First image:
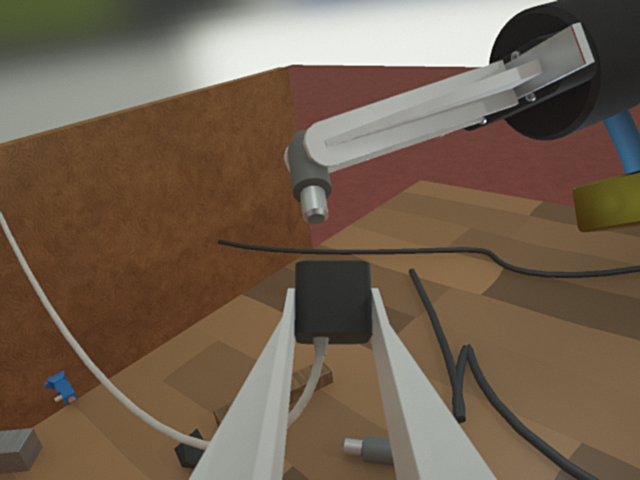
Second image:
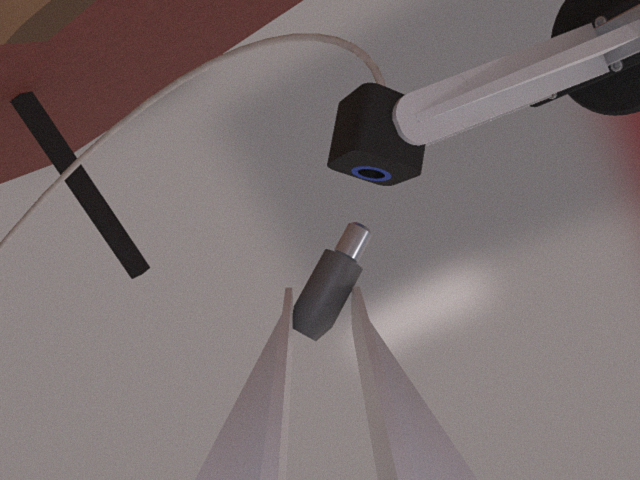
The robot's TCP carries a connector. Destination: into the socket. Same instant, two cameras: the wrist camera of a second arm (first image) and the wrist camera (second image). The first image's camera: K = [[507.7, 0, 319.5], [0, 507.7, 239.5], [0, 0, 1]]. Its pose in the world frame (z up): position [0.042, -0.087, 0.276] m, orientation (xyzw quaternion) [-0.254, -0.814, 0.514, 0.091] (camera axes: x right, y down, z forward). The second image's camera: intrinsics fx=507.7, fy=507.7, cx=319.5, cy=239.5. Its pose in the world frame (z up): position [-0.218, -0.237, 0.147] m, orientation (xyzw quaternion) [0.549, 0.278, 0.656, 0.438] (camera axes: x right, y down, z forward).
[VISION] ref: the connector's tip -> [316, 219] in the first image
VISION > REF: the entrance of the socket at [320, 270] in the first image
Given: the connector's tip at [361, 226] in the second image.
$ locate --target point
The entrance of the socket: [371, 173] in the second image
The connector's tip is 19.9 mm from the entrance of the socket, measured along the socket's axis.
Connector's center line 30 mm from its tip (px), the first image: [307, 162]
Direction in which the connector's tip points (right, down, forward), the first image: [0.12, 0.80, -0.58]
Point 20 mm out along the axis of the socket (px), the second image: [362, 225]
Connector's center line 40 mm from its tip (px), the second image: [309, 323]
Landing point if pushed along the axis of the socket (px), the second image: [370, 175]
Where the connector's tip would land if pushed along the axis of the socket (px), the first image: [316, 269]
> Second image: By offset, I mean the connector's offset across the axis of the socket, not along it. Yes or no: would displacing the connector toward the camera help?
Yes
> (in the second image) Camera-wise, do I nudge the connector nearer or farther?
nearer
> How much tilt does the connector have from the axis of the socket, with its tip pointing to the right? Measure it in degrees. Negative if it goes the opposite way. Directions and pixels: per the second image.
18
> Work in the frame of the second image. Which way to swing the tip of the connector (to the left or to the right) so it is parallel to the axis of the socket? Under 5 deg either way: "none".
Left
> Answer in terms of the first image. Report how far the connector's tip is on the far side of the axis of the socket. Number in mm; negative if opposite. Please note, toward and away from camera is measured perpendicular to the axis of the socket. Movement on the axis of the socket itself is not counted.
-0.7
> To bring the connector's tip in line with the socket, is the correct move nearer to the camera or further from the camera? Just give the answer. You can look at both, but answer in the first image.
Further
